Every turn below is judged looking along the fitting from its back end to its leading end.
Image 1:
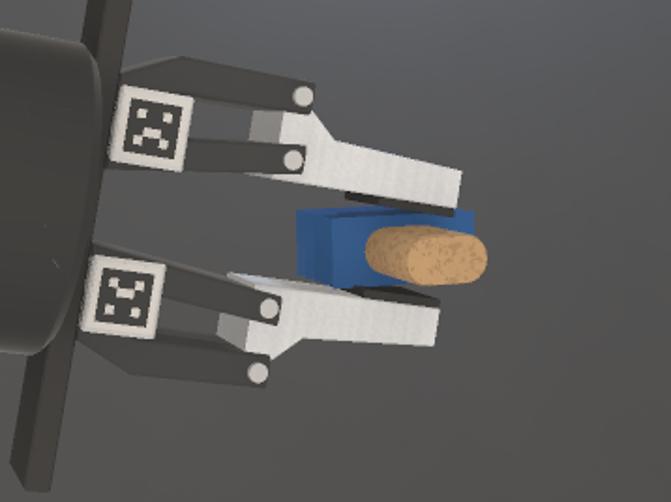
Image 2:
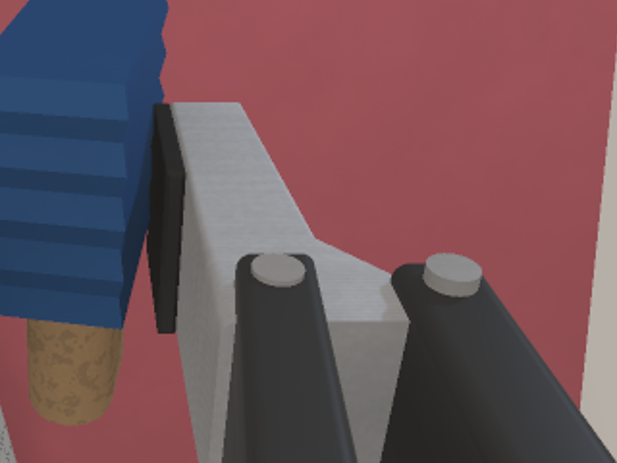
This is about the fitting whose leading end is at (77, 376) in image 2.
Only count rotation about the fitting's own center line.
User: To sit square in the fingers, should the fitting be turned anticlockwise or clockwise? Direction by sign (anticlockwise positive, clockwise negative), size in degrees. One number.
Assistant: 11.0
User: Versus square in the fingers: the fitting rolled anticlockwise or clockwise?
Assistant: Clockwise
